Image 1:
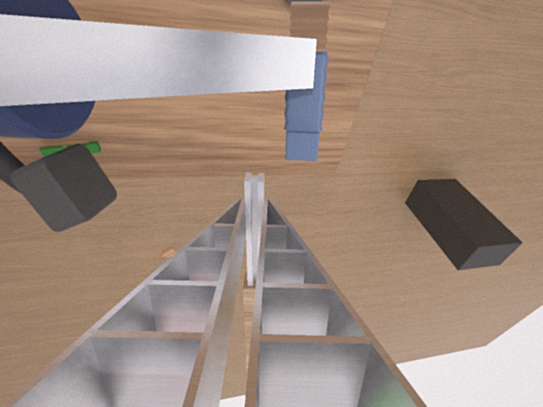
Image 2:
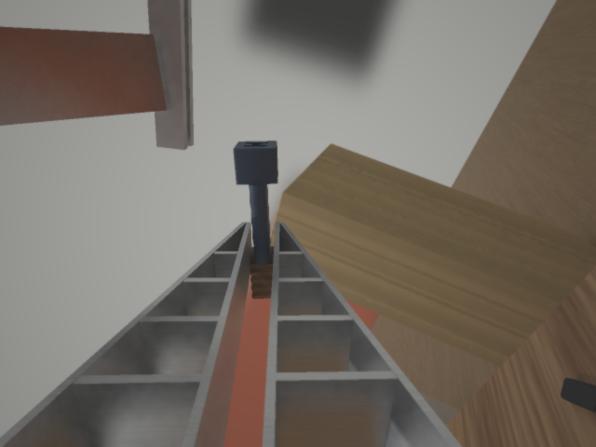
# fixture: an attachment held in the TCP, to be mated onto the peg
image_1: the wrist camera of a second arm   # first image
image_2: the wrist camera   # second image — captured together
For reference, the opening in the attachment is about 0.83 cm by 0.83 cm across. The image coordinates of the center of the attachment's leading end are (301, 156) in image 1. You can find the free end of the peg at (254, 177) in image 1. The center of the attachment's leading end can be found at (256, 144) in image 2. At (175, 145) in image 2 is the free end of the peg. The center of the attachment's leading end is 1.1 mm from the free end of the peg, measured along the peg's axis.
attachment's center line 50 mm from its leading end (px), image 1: (308, 37)
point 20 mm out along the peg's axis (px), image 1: (254, 131)
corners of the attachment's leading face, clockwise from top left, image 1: (286, 151), (316, 152), (317, 161), (284, 160)
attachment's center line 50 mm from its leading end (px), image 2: (263, 265)
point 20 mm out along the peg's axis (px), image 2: (178, 207)
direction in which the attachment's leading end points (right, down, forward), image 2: [-0.01, -0.92, -0.40]
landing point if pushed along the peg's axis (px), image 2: (256, 141)
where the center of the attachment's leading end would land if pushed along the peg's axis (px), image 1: (301, 158)
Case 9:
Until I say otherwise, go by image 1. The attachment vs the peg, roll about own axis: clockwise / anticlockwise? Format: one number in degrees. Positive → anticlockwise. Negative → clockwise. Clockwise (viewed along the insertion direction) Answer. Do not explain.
-5
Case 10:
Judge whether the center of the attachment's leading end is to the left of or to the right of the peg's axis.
right
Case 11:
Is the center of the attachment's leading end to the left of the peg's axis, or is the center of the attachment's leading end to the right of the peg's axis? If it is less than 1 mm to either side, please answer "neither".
right
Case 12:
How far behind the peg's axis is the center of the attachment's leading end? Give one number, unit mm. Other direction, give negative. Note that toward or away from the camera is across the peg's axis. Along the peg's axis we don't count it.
21.0
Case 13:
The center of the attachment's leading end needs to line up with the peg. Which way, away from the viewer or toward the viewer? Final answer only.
toward
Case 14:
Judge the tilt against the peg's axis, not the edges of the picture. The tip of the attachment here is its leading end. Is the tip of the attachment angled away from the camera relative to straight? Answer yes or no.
no
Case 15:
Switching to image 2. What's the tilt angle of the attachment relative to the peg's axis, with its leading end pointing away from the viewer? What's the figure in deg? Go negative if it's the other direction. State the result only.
2
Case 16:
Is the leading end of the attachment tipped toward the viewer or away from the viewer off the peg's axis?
away
